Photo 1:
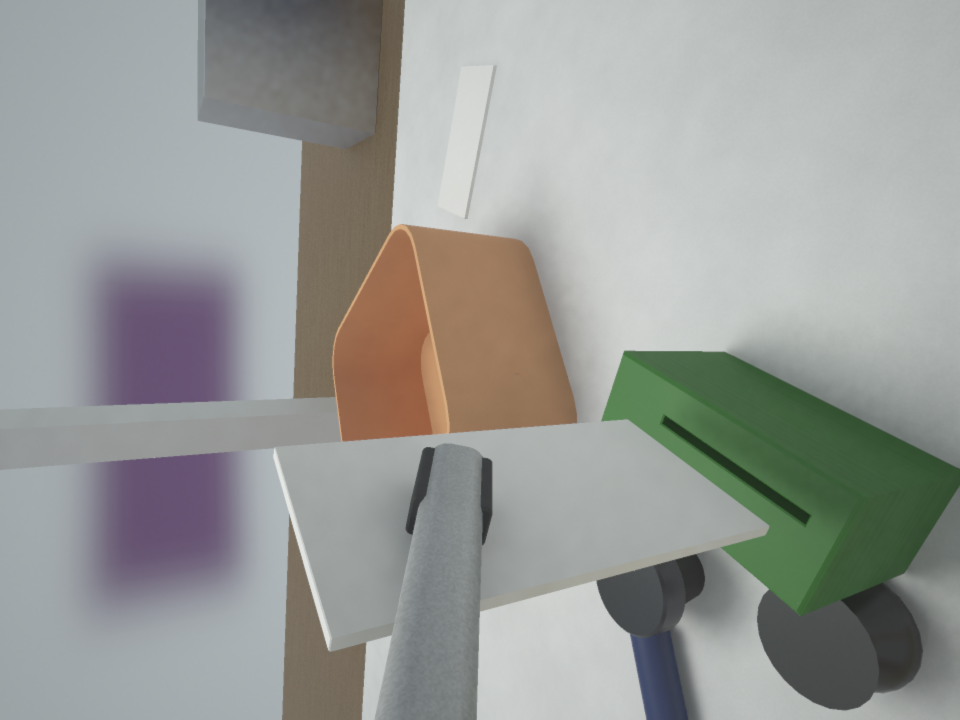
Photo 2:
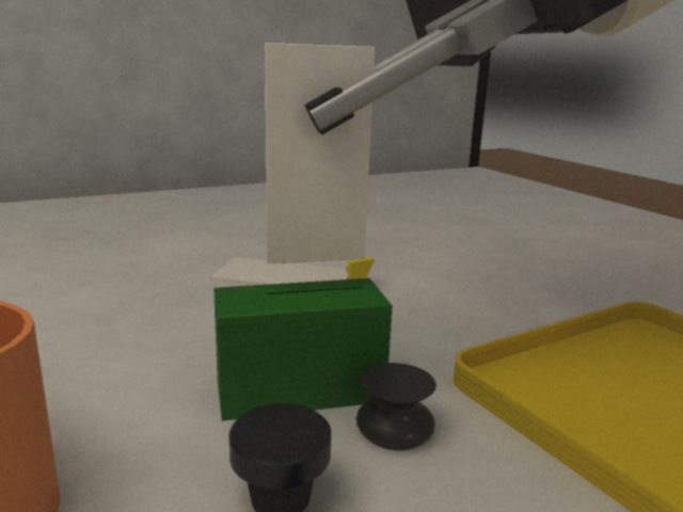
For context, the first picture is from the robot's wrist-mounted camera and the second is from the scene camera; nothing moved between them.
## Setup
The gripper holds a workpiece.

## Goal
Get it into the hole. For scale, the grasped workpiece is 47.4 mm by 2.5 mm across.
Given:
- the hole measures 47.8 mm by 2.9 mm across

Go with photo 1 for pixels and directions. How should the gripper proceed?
It's lined up and straight, so slide it straight in.
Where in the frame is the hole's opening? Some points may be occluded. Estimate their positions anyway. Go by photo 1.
x=725, y=463
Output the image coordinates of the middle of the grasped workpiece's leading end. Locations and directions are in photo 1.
x=688, y=469
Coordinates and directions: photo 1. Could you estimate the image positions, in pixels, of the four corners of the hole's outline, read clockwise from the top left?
x=664, y=415, x=809, y=515, x=804, y=525, x=661, y=423
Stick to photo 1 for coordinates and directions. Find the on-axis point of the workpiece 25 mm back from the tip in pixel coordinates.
x=616, y=480
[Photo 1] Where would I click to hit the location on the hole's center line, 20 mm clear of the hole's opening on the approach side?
x=675, y=471
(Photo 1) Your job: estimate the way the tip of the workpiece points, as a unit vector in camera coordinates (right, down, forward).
[0.87, 0.00, 0.50]
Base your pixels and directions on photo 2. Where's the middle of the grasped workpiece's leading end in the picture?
x=316, y=260
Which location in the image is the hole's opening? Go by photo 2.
x=315, y=289
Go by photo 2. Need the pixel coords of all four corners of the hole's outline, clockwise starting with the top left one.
x=266, y=291, x=361, y=285, x=363, y=287, x=267, y=294
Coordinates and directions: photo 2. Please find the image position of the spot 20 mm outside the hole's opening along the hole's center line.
x=316, y=251
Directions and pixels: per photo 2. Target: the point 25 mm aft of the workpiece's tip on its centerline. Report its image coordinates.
x=317, y=210
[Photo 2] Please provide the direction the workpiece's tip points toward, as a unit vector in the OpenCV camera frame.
[-0.03, 0.95, 0.33]
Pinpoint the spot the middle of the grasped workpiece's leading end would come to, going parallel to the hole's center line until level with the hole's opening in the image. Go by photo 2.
x=315, y=289
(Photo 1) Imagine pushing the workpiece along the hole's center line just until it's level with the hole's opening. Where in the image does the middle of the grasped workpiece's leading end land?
x=725, y=463
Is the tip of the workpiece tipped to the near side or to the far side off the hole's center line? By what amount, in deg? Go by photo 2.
0.0°
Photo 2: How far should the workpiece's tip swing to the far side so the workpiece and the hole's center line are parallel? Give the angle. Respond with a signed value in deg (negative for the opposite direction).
0.0
